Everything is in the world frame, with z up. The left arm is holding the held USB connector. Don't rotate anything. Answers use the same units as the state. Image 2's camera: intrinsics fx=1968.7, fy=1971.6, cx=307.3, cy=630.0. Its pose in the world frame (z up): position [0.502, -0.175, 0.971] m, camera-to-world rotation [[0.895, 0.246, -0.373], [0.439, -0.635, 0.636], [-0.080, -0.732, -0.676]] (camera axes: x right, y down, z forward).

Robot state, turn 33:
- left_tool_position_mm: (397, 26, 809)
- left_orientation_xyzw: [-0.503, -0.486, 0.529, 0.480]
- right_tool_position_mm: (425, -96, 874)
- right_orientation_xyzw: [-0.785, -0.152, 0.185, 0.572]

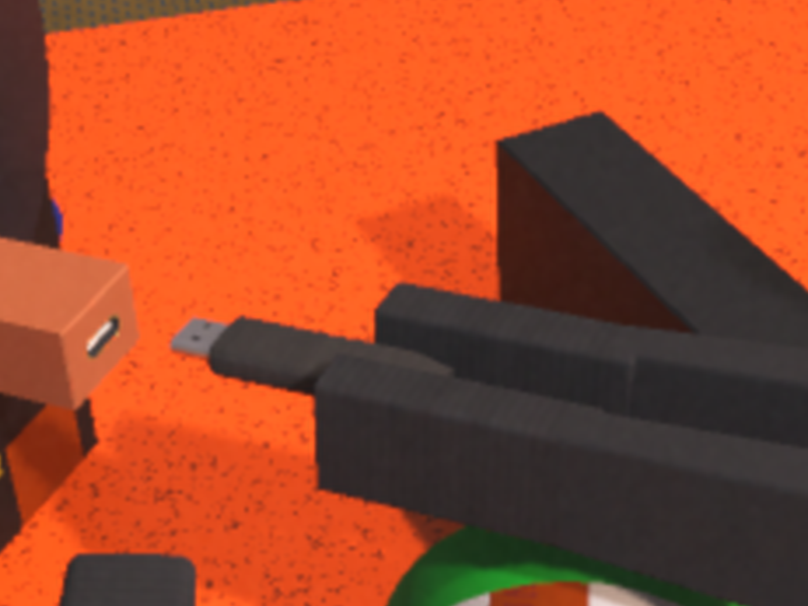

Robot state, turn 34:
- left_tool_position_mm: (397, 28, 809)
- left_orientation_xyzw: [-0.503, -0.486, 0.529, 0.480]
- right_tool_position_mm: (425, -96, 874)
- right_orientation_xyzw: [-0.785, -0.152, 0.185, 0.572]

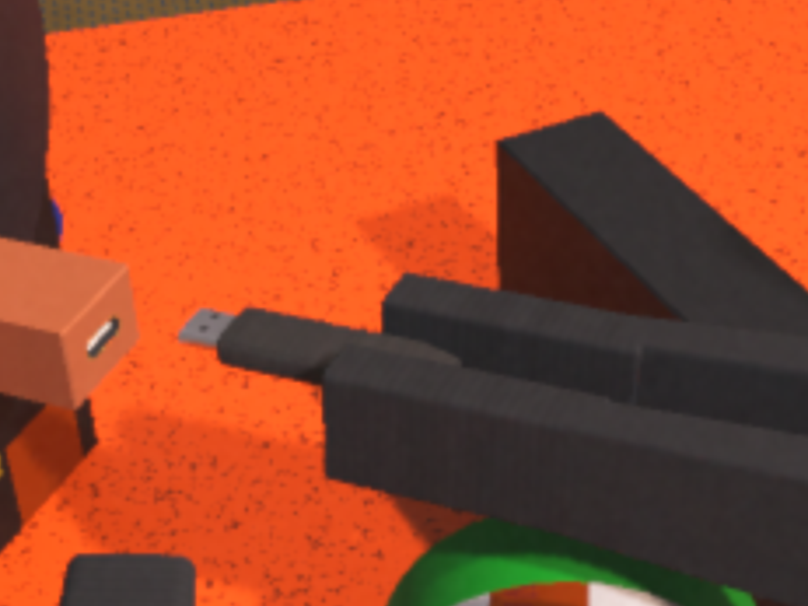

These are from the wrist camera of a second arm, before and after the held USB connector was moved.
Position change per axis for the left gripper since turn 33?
(0, 2, 0)
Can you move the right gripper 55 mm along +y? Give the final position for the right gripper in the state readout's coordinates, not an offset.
(425, -41, 874)
